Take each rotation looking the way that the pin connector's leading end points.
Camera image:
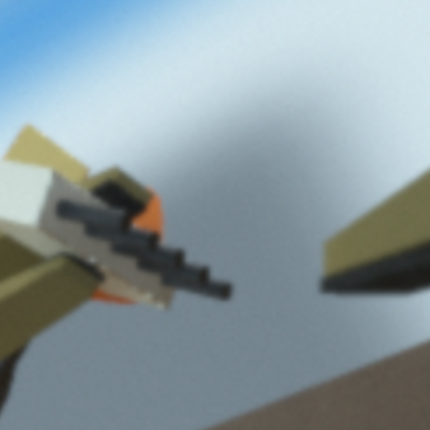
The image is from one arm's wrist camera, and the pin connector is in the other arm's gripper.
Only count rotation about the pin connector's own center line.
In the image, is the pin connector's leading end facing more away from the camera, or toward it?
toward

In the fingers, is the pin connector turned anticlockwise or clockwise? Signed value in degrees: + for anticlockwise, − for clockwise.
-16
